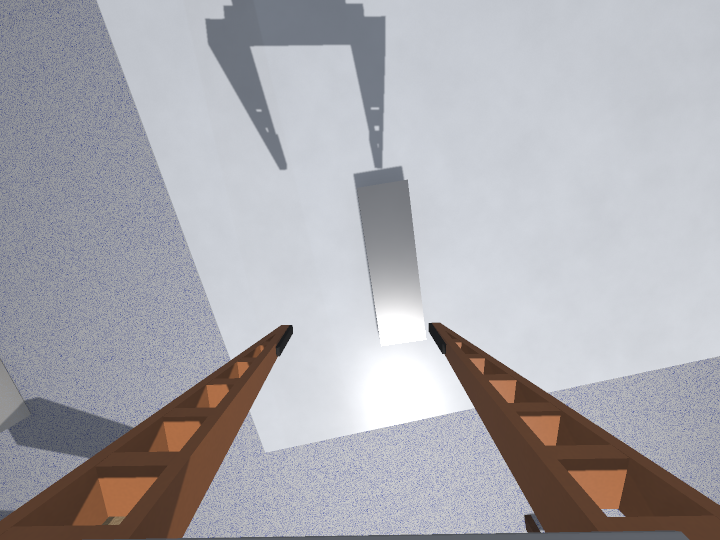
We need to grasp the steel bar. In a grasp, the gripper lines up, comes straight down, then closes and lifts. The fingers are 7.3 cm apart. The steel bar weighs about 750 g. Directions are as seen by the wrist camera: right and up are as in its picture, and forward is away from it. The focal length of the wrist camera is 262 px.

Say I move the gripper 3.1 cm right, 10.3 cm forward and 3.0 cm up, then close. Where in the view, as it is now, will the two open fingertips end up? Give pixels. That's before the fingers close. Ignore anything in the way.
[354, 272] and [432, 271]

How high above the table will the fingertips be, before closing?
0.7 cm

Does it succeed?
Yes

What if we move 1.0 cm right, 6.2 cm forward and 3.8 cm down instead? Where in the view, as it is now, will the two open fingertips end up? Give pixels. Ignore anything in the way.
[326, 360] and [420, 358]

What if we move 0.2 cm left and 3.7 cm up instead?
[289, 260] and [425, 258]

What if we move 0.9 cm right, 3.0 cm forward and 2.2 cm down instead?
[317, 352] and [429, 351]

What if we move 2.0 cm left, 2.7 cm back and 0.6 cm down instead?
[232, 357] and [399, 355]

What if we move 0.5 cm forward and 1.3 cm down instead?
[295, 350] and [425, 348]

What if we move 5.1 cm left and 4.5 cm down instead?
[198, 412] and [333, 410]

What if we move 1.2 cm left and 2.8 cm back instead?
[248, 343] and [417, 341]

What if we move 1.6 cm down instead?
[293, 359] and [428, 357]
